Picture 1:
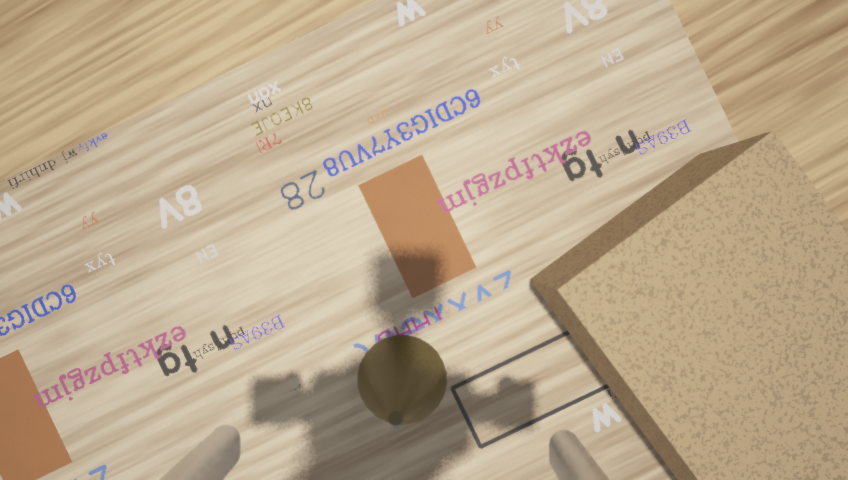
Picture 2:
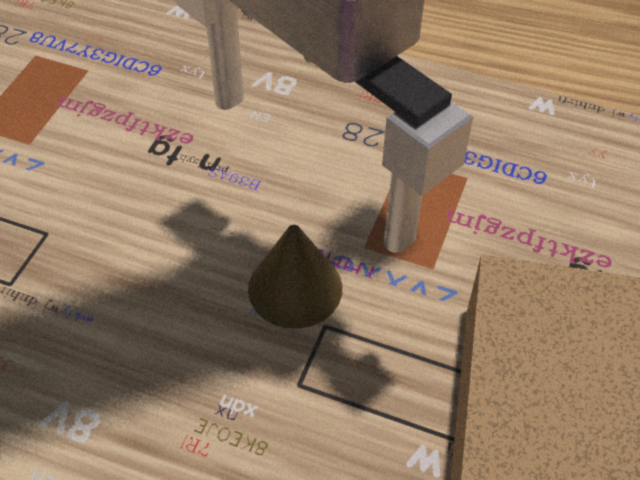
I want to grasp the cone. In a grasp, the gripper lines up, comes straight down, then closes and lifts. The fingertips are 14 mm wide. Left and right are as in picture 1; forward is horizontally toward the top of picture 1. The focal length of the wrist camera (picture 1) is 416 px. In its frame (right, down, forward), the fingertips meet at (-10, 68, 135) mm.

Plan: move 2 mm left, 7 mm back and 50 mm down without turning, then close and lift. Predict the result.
It's held firmly, and lifts cleanly.

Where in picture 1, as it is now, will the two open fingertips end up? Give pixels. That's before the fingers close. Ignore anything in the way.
(286, 406) and (510, 409)

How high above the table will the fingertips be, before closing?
39 mm
